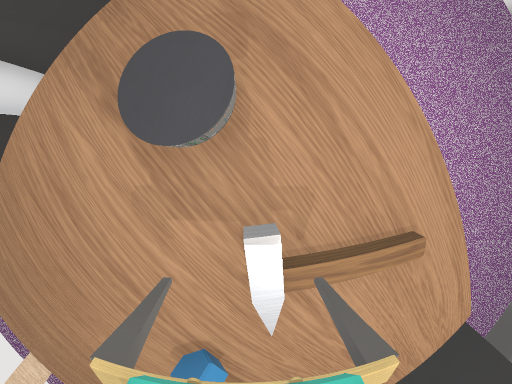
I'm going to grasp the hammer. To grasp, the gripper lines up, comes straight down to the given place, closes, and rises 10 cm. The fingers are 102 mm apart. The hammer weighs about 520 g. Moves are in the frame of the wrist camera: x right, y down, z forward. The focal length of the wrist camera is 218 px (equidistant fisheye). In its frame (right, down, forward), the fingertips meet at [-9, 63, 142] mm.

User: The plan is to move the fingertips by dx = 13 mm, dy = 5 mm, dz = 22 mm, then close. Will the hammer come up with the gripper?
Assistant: Yes.

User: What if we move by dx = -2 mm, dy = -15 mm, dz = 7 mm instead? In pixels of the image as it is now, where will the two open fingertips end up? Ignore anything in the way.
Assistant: [170, 256] and [310, 257]

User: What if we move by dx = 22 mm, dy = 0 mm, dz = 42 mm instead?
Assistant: [212, 263] and [325, 260]

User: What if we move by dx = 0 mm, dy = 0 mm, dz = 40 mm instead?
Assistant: [188, 262] and [302, 262]

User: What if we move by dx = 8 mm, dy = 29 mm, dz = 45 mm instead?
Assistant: [200, 290] and [308, 288]
